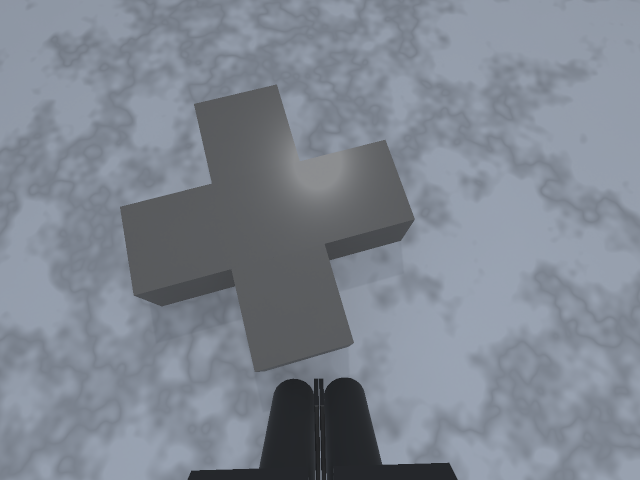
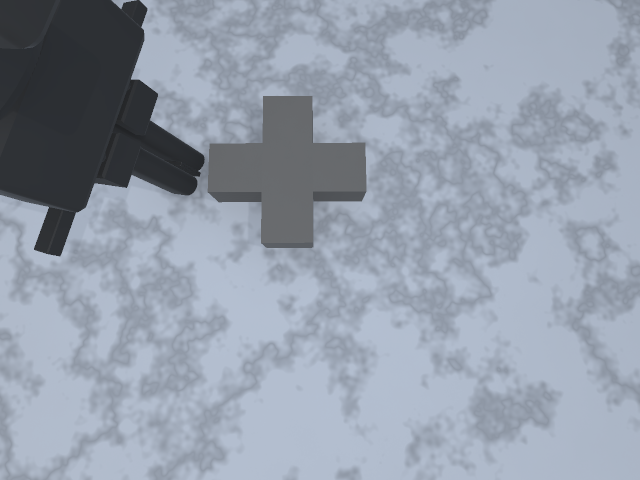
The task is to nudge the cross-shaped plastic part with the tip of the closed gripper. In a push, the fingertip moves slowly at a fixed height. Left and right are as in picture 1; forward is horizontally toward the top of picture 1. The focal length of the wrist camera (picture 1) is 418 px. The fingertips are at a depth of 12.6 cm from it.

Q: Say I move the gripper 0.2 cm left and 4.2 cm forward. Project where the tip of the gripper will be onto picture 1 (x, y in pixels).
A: (314, 277)

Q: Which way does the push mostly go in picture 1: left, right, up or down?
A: up

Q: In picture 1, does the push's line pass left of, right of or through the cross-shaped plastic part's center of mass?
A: Right of it

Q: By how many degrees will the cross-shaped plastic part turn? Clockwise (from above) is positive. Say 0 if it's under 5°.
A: -6
